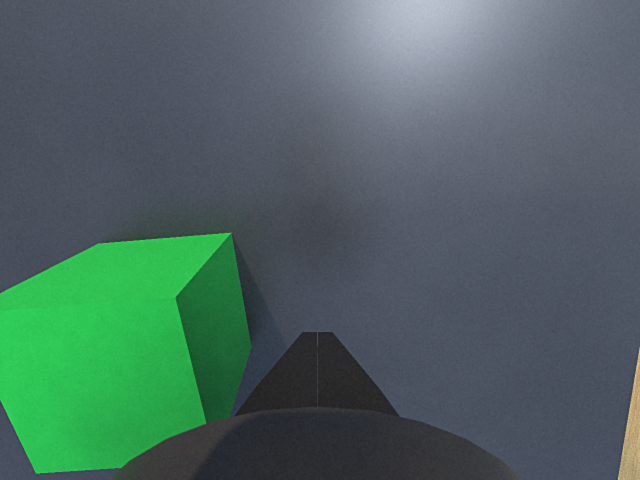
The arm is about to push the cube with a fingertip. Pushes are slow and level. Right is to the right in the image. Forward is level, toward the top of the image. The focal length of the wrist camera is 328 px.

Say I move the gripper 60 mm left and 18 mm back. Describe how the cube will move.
It slides, and turns clockwise by about 20° (seen from above).

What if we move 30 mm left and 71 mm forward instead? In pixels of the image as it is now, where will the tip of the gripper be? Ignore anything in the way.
[204, 121]

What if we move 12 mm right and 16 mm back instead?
[353, 384]

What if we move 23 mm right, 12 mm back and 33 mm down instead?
[369, 321]

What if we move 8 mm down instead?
[317, 332]

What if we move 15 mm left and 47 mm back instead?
[277, 450]
